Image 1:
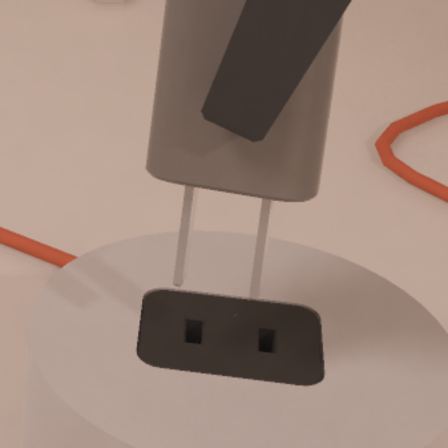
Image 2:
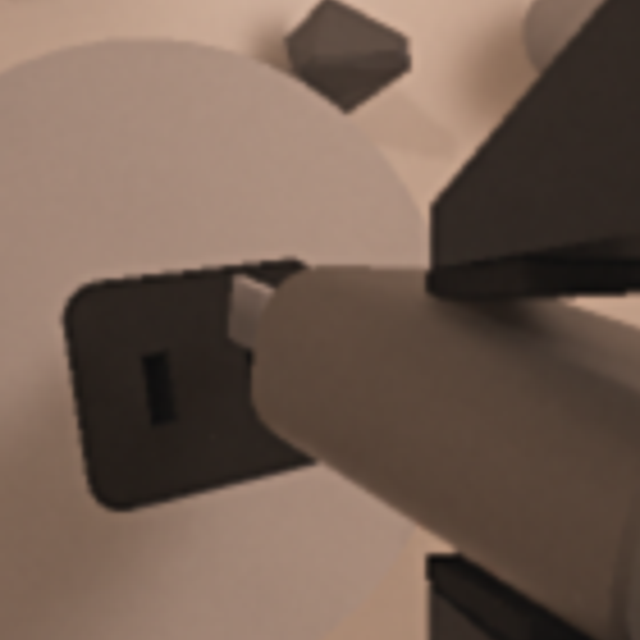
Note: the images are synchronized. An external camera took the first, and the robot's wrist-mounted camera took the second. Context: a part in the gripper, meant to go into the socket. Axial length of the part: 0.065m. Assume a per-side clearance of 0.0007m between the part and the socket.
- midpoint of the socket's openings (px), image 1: (230, 334)
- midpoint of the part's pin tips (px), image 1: (217, 288)
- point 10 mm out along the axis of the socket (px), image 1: (236, 285)
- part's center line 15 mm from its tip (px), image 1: (228, 202)
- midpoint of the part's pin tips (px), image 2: (289, 307)
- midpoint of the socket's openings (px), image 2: (212, 379)
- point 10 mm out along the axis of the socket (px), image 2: (253, 383)
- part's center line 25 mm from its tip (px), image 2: (422, 368)
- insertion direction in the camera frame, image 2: [-0.64, -0.03, 0.77]
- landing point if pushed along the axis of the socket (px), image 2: (230, 308)
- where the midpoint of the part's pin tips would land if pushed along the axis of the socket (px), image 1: (209, 357)
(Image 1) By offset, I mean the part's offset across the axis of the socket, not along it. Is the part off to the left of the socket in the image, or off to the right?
It's off to the left.
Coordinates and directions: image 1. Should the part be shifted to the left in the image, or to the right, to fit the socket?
It should be shifted to the right.
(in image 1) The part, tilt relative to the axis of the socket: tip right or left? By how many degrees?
0.9 deg left
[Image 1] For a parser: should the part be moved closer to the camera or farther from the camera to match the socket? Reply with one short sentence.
It should be moved farther from the camera.
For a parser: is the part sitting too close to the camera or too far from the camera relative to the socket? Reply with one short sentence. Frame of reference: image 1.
It is too close to the camera.
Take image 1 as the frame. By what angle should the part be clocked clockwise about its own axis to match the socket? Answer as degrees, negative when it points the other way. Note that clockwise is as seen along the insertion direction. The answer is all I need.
-8.0
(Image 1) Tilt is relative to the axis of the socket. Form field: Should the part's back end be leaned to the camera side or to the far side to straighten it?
The back end should be leaned 13.6° to the camera side.
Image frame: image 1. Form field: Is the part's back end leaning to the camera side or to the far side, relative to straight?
The back end leans 13.6° to the far side.
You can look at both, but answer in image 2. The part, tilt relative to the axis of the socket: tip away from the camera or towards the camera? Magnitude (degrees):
1.0 deg towards
